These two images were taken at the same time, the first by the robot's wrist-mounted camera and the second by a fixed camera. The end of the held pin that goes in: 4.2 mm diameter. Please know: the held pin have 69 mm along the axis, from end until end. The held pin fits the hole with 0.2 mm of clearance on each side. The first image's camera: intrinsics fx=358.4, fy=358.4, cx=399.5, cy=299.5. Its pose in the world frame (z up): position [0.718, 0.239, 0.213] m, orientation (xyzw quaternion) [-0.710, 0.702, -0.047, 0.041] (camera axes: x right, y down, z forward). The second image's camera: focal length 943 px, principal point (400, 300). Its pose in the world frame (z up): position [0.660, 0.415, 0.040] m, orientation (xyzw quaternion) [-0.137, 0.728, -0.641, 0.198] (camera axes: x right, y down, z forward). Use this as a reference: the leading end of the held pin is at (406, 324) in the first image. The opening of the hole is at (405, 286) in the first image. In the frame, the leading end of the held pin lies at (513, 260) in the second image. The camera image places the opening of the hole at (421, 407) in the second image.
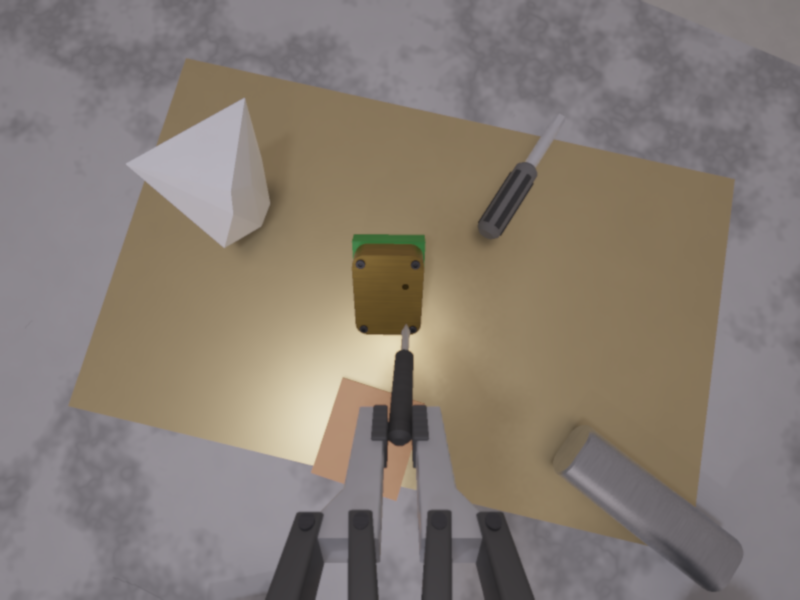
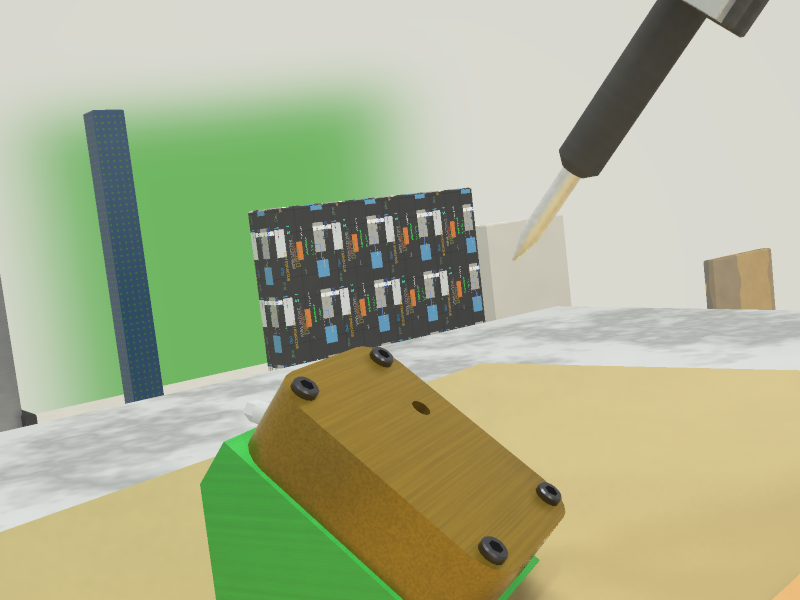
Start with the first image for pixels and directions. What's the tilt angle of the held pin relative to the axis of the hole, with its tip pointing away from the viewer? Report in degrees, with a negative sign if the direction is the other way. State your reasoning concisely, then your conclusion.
If it were straight, the held pin would be seen about 37° from end-on
It's seen about 38° from end-on
Its tail end leans 38 - 37 = 1° away from the viewer, so its tip points toward the viewer
So: -1
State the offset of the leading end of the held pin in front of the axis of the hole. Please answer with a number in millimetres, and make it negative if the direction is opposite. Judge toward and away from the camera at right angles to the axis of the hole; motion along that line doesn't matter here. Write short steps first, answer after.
The first image: tip at (406, 324), hole at (405, 286)
The second image: tip at (513, 260), hole at (421, 407)
Let g be the gap along the axis, d the offset away from the first image's camera, and s the offset to the right in the first image
s ≈ 0.0 mm
In the first image it looks 19.6 mm out along the axis: 0.51 g + 0.86 d = 19.6
In the second image it looks 35.4 mm out along the axis: 0.89 g - 0.08 d + 0.44 s = 35.4
Solving: g = 39.7 mm, d = -0.8 mm
So: 0.8
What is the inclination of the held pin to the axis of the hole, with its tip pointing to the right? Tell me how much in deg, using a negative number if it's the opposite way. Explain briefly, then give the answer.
Tip at (406, 324)
50 mm back along its center line: (401, 400)
If it were straight, that would be at (408, 398)
The difference has a component of 6.6 px to the left
At about 2.47 px/mm, that's 6.6 / 2.47 = 2.7 mm
Its tail end leans asin(2.7 / 50) = 3° that way, so its tip points to the right
So: 3
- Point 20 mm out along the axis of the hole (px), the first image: (405, 304)
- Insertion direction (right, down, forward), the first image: [0.00, -0.54, 0.84]
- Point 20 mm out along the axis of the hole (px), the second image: (467, 336)
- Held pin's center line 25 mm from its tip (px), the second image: (581, 158)
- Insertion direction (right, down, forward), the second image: [-0.48, 0.79, 0.37]
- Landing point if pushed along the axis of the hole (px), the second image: (418, 405)
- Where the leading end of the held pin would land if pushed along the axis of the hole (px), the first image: (405, 285)
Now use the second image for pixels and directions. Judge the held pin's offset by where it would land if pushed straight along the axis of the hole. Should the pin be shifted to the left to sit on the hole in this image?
No
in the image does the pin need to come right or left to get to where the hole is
right
